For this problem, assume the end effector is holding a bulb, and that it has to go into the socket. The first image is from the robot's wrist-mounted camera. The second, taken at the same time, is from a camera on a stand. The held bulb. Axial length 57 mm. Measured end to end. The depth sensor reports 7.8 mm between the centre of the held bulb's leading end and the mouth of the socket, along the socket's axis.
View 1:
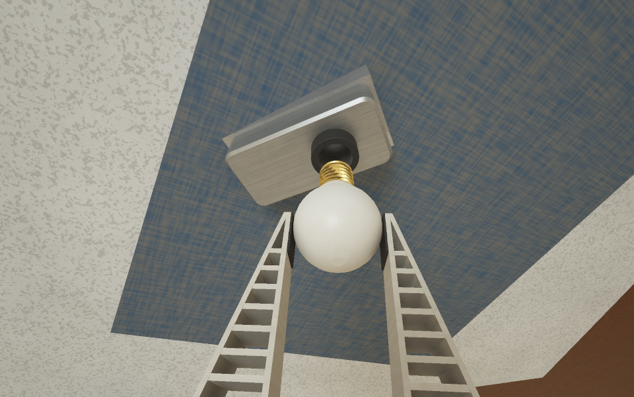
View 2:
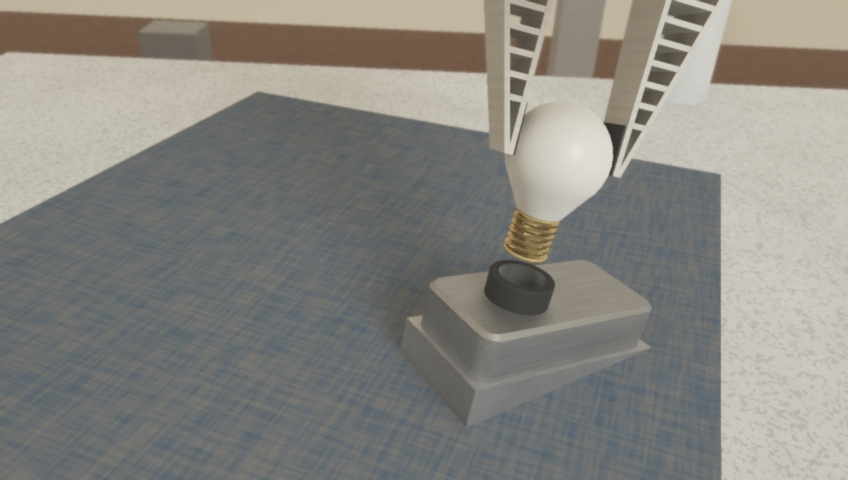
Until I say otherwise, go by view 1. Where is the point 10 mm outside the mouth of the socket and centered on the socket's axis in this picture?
(336,170)
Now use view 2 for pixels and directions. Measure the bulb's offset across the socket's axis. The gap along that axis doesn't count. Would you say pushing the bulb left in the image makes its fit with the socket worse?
Yes
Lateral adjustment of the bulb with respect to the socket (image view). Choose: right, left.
Right
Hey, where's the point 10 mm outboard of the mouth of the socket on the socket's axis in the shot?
(529,251)
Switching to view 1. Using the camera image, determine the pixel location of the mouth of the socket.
(335,159)
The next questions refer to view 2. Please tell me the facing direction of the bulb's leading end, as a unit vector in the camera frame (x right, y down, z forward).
[-0.24, 0.88, 0.41]
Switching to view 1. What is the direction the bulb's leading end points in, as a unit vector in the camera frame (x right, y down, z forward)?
[0.03, -0.64, 0.77]
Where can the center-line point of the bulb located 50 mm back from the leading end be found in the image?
(337,248)
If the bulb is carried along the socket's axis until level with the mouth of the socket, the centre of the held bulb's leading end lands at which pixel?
(335,164)
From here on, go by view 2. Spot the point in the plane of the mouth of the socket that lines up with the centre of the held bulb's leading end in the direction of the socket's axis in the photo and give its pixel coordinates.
(519,270)
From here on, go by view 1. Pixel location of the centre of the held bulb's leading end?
(336,173)
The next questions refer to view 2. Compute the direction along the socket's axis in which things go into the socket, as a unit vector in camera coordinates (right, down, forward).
[-0.19, 0.89, 0.42]
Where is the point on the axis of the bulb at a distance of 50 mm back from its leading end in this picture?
(568,123)
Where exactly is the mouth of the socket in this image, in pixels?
(522,275)
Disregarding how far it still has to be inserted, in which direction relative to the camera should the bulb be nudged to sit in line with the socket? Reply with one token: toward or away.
toward
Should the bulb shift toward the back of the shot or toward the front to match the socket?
Toward the front
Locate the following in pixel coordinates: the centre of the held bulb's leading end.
(524,252)
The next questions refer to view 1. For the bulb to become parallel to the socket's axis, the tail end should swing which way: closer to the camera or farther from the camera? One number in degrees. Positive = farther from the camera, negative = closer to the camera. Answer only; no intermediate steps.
0
